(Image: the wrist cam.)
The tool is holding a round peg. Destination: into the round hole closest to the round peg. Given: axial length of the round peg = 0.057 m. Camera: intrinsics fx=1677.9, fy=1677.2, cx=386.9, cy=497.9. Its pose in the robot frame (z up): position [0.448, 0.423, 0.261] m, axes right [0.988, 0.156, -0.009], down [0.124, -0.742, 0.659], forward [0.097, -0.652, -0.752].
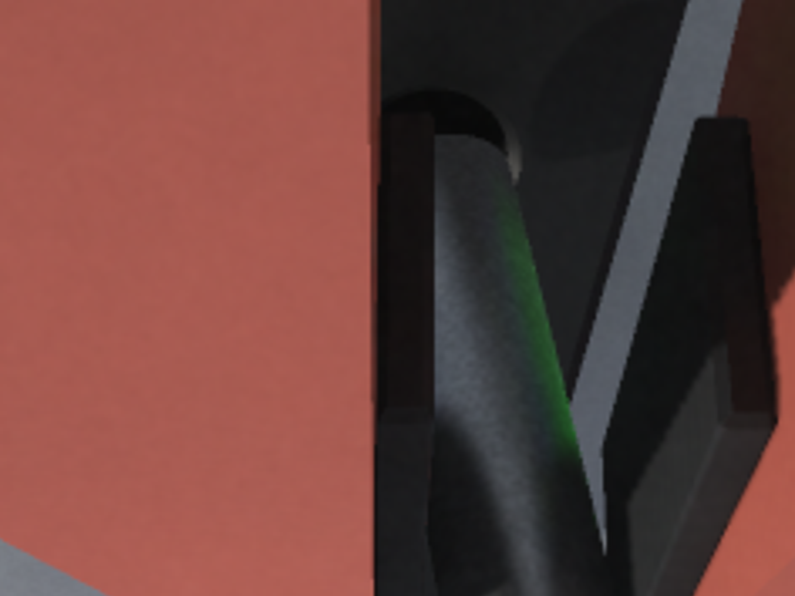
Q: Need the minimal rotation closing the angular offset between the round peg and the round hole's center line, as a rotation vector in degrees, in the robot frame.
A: [-15, -11, 0]
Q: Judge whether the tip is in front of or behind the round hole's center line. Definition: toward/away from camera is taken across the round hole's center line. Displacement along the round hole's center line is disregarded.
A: In front
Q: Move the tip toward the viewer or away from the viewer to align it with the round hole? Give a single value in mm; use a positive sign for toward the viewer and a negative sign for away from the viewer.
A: -1.4
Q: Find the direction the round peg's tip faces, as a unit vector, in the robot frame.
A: [-0.20, 0.26, -0.94]
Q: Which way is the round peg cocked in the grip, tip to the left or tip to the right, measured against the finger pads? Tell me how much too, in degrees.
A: Left, 9 degrees
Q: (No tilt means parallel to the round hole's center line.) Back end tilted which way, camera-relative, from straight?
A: Away from the camera.
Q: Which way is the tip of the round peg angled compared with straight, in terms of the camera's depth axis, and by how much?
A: Toward the camera, 17°
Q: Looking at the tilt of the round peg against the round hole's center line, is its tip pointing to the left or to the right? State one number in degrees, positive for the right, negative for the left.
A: -8
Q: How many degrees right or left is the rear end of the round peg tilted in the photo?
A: 8° right.
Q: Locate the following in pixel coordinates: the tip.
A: [438, 187]
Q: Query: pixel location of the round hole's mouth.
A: [434, 162]
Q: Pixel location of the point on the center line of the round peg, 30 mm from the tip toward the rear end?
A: [522, 578]
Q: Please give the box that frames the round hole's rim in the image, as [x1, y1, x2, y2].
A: [361, 95, 508, 225]
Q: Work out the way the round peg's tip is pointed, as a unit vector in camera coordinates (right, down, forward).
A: [-0.14, -0.84, 0.52]
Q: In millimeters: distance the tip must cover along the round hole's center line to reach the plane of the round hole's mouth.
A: 5.6 mm
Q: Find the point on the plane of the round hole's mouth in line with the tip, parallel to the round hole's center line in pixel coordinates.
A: [437, 144]
